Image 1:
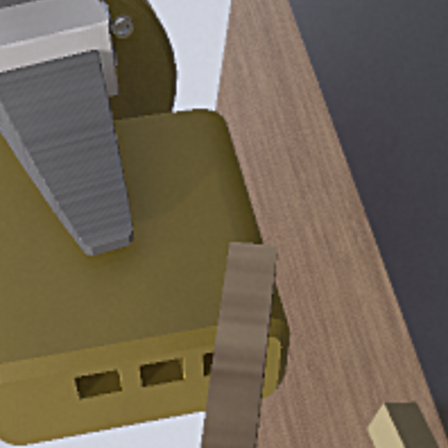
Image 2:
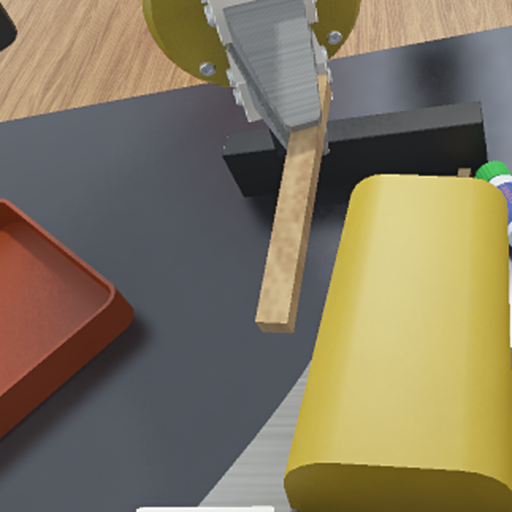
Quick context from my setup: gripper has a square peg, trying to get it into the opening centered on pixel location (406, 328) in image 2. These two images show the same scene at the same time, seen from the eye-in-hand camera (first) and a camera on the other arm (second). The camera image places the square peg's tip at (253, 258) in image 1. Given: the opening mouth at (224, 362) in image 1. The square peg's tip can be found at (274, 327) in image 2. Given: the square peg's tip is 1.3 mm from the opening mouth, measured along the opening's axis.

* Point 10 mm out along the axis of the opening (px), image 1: (236, 407)
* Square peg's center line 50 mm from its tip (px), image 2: (305, 149)
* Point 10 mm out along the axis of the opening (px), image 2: (410, 294)
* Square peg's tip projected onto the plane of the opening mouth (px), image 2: (273, 332)
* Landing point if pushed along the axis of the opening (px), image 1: (251, 252)
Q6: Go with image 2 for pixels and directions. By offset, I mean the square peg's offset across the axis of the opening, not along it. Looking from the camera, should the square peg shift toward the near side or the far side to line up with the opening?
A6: Near side
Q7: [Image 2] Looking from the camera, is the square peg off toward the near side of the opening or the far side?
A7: Far side
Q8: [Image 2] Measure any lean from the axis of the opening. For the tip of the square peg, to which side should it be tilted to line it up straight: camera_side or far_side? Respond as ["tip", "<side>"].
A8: ["tip", "camera_side"]
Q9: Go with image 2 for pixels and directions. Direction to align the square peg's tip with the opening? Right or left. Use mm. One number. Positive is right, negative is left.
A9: +29
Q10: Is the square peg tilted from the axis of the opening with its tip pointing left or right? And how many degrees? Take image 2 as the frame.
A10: Right, 5°
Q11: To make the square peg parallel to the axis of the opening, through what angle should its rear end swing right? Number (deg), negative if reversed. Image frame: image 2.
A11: +5
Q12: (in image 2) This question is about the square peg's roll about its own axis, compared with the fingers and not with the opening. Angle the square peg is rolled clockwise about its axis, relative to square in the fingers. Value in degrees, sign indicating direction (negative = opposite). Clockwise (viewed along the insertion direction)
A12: -1
